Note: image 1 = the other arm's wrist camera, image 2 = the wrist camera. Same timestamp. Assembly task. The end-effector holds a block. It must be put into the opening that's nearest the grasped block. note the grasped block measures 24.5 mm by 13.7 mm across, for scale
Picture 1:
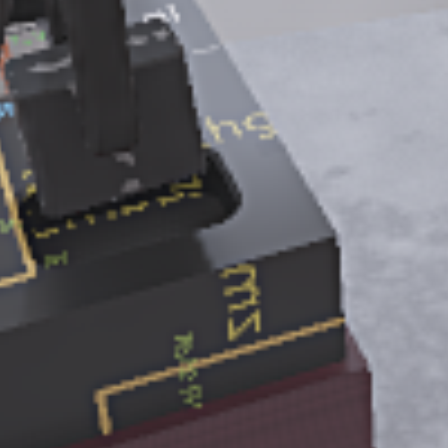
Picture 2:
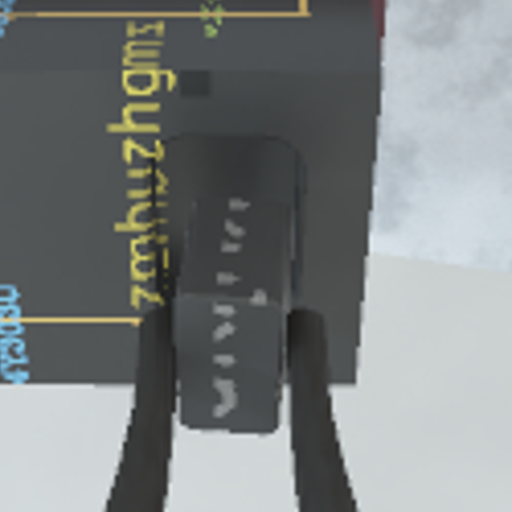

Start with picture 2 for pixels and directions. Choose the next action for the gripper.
Swing the block's rear end 5° right and 3° towards the camera, pivoting on its leading end. Move the block 2 mm left. Then slide it straight in.
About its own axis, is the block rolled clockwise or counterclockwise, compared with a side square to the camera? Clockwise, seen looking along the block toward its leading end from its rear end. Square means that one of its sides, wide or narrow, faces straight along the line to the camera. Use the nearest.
Counterclockwise
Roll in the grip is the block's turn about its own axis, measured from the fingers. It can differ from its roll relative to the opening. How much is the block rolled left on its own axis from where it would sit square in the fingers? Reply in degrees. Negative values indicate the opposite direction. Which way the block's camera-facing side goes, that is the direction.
0
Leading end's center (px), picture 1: [120, 174]
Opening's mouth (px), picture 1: [125, 201]
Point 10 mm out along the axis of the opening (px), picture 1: [116, 147]
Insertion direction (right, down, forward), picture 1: [0.07, 0.87, 0.49]
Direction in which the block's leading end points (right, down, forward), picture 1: [0.15, 0.89, 0.42]
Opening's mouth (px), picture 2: [225, 233]
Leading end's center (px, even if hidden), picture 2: [242, 266]
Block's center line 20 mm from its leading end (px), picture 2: [228, 369]
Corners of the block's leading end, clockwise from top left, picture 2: [195, 196], [291, 202], [285, 331], [198, 325]
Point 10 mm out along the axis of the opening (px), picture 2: [224, 277]
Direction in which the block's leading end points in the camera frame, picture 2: [0.08, -0.73, 0.68]
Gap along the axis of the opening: 7 mm
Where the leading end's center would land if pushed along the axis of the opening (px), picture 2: [242, 236]
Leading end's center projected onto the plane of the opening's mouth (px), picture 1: [126, 211]
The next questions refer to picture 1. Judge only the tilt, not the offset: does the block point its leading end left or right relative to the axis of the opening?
Right
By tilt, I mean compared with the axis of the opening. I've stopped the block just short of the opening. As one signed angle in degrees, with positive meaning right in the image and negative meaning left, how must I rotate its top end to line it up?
4°
